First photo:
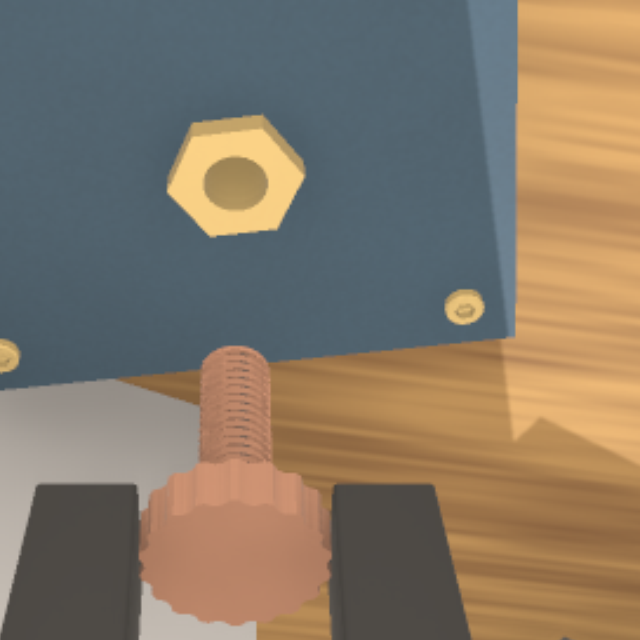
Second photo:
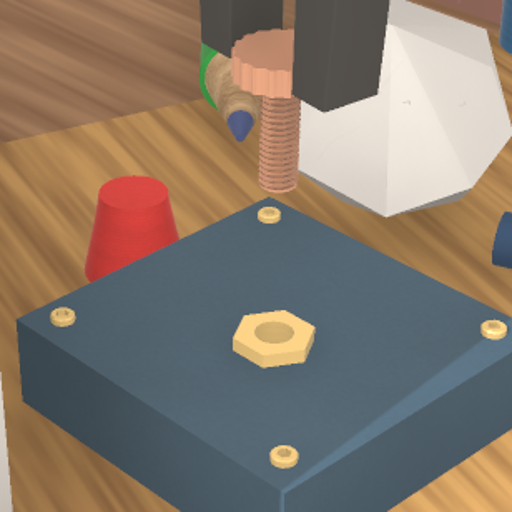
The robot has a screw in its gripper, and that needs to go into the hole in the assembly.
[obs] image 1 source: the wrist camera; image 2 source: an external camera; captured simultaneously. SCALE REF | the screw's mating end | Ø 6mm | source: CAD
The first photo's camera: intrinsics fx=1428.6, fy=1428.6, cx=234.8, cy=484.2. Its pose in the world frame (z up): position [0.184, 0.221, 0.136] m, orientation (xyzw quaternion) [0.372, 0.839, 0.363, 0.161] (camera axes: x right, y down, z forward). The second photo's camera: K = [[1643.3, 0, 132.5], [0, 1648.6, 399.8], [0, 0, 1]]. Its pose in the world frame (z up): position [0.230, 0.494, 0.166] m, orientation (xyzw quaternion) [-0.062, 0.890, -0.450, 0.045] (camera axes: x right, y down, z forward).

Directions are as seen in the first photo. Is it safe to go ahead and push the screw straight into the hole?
Yes. It's lined up and straight, so slide it straight in.
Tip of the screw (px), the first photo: x=235, y=370
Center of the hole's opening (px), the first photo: x=235, y=184
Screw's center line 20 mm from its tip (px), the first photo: x=235, y=550
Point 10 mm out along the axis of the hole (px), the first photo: x=235, y=247
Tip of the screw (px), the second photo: x=278, y=184
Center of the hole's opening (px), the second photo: x=274, y=332
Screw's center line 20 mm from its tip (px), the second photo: x=282, y=59
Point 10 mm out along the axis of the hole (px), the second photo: x=275, y=278
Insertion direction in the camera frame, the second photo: [0.02, 0.81, 0.59]
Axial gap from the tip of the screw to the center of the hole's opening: 26.7 mm
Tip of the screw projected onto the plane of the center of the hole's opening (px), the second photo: x=273, y=332
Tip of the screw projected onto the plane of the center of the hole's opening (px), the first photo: x=235, y=185
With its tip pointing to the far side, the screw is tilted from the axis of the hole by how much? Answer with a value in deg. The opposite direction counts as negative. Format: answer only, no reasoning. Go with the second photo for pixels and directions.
0
